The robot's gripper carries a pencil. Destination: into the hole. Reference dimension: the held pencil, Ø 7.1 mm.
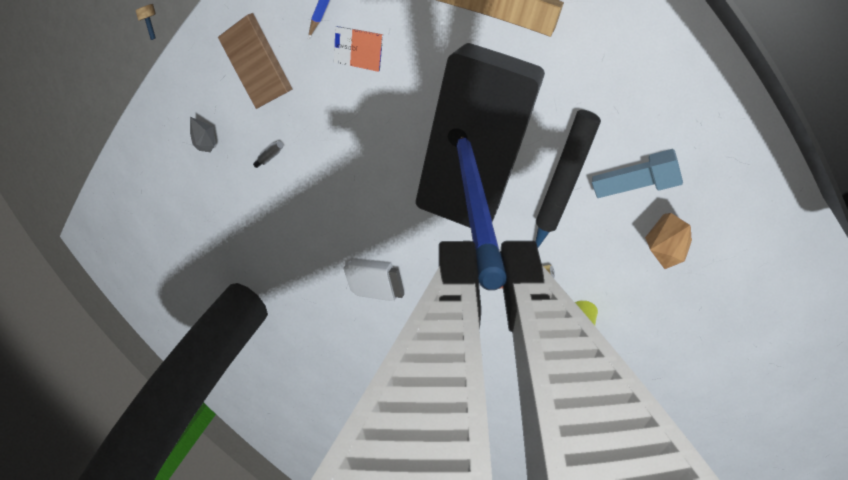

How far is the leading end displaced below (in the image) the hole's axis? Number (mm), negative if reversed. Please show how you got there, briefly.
Leading end at (461, 137), hole at (457, 137)
Gap along the axis ≈ 1.2 mm
Pushed straight in, it lands at (462, 136)
Its miss has a component of 2.2 px toward the top of the picture
Scale that way ≈ 1.64 px/mm
Offset = 2.2 / 1.64 = 1.3 mm
Final answer: -1.3
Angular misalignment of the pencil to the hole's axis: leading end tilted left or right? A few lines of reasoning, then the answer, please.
Leading end at (461, 137)
50 mm back along its center line: (468, 164)
If it were straight, that would be at (431, 179)
The difference has a component of 34.2 px right
At about 2.15 px/mm, that's 34.2 / 2.15 = 15.9 mm
Its rear end leans asin(15.9 / 50) = 19° that way, so its leading end points left
Final answer: Left
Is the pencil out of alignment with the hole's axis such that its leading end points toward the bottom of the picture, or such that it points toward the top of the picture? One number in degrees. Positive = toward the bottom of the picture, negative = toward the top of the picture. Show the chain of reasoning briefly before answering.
Leading end at (461, 137)
50 mm back along its center line: (468, 164)
If it were straight, that would be at (431, 179)
The difference has a component of 18.5 px toward the top of the picture
At about 1.93 px/mm, that's 18.5 / 1.93 = 9.6 mm
Its rear end leans asin(9.6 / 50) = 11° that way, so its leading end points toward the bottom of the picture
Final answer: 11
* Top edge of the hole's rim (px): (458, 128)
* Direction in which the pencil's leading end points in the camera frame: [0.02, -0.45, 0.89]
